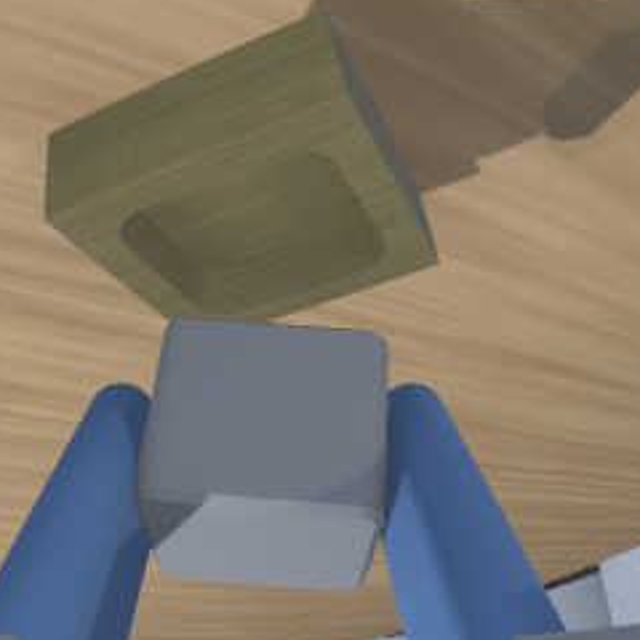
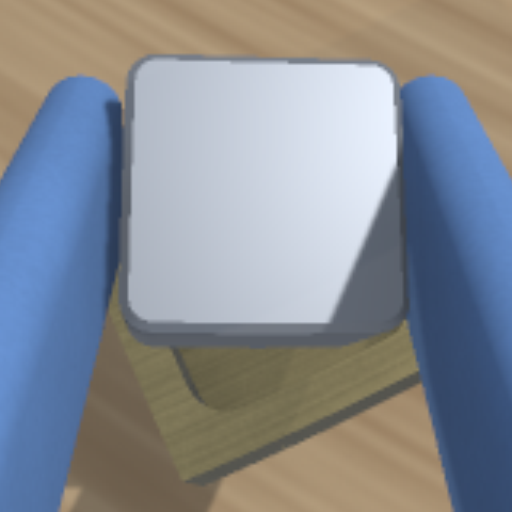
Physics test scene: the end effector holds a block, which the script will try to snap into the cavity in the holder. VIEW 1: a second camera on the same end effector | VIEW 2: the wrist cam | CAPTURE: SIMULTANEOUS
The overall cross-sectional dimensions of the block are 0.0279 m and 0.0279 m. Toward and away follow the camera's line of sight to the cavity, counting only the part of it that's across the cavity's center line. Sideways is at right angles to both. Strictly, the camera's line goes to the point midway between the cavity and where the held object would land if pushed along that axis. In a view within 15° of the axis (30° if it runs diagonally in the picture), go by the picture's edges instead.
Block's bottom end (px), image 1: [276, 380]
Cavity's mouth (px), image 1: [258, 242]
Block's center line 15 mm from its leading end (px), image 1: [265, 480]
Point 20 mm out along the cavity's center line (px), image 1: [275, 359]
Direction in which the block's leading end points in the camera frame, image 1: [0.10, -0.78, 0.62]
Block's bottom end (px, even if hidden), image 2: [245, 233]
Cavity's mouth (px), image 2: [264, 269]
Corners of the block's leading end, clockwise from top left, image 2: [139, 127], [348, 131], [354, 339], [133, 338]
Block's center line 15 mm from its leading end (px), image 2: [257, 208]
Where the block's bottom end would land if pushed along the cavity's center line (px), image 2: [267, 280]
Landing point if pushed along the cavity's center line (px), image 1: [256, 236]

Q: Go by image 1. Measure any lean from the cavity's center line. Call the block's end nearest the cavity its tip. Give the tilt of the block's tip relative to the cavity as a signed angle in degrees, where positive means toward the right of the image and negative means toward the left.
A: +12°

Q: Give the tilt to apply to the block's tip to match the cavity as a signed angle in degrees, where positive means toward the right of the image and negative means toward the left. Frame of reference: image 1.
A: -12°

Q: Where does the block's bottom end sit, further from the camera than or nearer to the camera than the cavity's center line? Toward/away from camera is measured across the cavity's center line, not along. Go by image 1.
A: Nearer

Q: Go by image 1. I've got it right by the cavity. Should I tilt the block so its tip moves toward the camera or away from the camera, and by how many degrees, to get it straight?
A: Tip toward the camera, 8°

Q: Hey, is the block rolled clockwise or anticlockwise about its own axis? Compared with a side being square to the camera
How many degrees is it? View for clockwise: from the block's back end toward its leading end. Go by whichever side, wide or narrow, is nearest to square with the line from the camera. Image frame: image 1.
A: Anticlockwise, 3°

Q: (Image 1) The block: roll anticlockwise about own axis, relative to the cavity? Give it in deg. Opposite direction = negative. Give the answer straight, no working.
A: -25

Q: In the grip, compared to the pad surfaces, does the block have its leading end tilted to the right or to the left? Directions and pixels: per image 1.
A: Right

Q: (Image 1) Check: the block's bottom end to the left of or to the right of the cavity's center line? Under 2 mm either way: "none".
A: none

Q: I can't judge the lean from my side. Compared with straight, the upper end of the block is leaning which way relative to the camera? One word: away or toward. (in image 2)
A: toward

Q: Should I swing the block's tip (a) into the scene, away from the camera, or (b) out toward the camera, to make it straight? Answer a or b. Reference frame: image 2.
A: b
